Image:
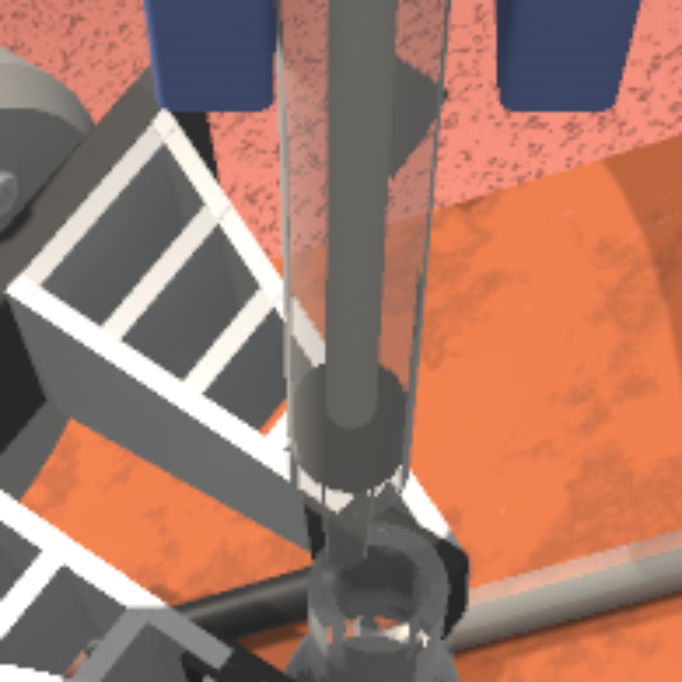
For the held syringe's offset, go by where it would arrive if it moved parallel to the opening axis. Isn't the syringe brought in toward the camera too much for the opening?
No
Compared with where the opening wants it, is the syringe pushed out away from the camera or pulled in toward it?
Pushed out
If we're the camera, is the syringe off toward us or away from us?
away from us
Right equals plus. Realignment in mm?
3.3 mm
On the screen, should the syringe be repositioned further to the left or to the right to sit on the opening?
It should be repositioned further to the right.
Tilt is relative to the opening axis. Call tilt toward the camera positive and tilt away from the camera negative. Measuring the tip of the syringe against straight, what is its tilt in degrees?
+4.2°
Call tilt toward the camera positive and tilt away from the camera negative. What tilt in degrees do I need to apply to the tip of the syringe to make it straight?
-4.2°
